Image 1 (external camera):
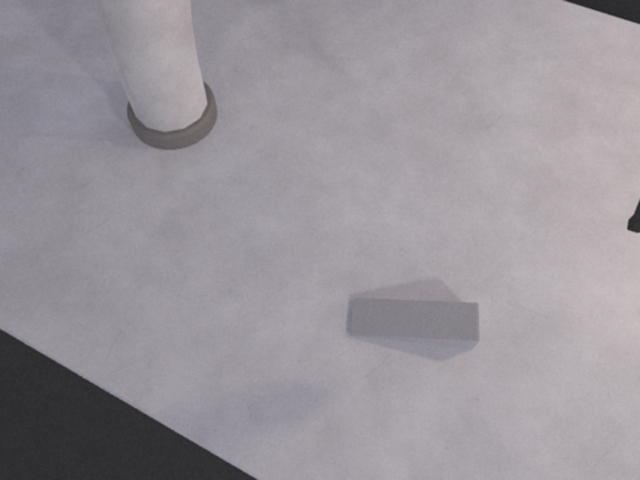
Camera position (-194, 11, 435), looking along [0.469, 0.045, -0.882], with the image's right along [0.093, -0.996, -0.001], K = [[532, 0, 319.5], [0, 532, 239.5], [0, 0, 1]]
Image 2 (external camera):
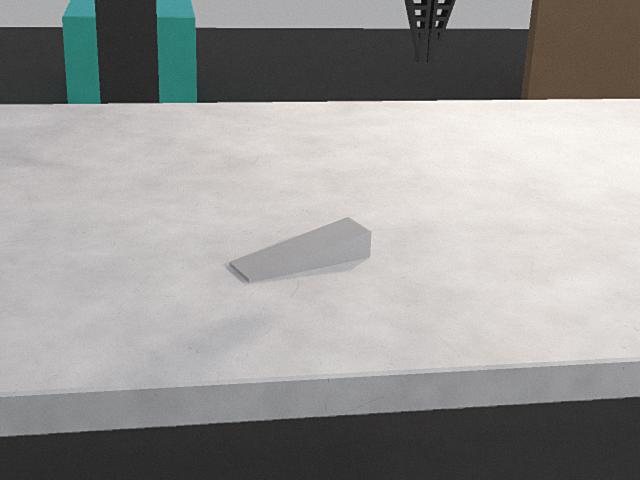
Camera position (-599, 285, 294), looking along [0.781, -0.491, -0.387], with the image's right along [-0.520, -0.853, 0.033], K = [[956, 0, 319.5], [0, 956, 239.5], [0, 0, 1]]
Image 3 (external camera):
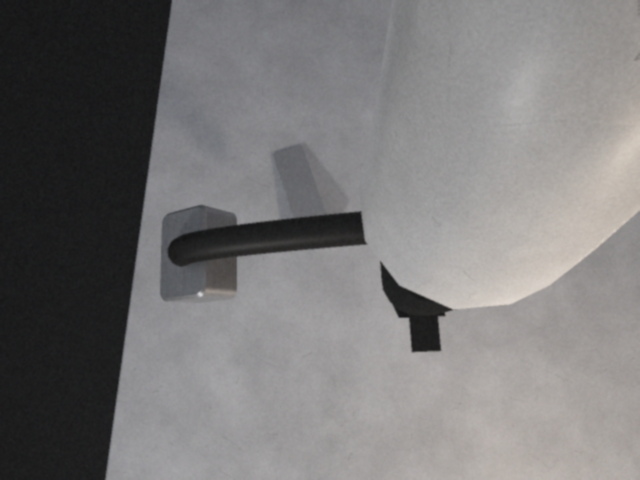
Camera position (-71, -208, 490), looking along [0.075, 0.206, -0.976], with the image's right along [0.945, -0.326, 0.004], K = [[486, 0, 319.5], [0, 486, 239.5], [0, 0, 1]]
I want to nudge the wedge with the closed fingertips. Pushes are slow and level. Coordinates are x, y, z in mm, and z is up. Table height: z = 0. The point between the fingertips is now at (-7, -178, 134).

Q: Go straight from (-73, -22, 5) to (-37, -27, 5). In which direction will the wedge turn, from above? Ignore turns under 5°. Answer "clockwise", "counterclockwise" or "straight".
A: clockwise
